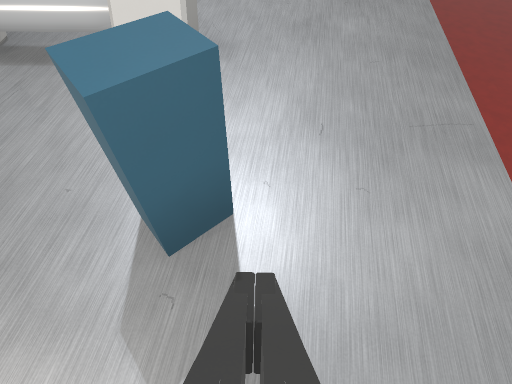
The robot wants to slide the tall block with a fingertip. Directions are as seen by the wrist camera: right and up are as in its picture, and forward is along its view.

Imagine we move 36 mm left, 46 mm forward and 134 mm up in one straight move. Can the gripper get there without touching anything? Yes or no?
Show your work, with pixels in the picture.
Path of the gripper's tip: (254, 293) to (186, 7)
Height above the table: 7 mm to 50 mm
After 33 mm, a finger hits the tall block at (217, 189).
Answer: No
